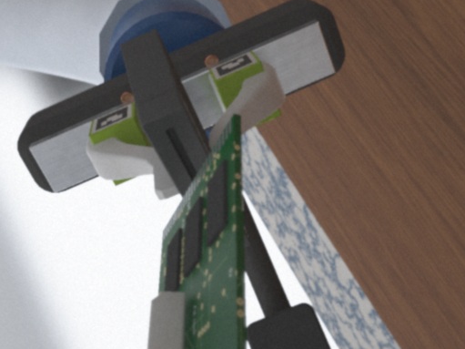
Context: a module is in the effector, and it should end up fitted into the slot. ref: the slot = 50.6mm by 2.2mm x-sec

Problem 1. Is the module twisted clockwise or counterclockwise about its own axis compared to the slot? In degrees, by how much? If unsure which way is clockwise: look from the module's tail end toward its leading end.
clockwise, 38°
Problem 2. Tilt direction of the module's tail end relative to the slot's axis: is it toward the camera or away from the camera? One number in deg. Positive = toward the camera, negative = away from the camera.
-5
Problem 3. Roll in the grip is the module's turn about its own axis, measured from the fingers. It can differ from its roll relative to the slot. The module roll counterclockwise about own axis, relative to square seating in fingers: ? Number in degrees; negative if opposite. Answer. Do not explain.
-19
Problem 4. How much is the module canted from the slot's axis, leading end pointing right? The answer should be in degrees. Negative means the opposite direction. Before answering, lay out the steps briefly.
Leading end at [196, 179]
30 mm back along its center line: [192, 298]
If it were straight, that would be at [231, 283]
The difference has a component of 42.2 px left
At about 4.93 px/mm, that's 42.2 / 4.93 = 8.6 mm
Its tail end leans asin(8.6 / 30) = 17° that way, so its leading end points right
So: 17
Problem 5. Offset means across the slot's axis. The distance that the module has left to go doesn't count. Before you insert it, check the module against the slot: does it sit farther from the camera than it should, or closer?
Closer
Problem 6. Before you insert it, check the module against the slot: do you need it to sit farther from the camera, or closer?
Farther
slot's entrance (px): [203, 192]
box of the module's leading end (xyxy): [163, 114, 239, 230]
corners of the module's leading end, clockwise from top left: [232, 114], [239, 116], [168, 230], [163, 229]
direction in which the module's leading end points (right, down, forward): [0.04, -0.76, 0.65]
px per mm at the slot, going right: 3.8
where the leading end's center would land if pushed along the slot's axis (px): [189, 158]
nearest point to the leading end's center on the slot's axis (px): [210, 214]
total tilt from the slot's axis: 17°
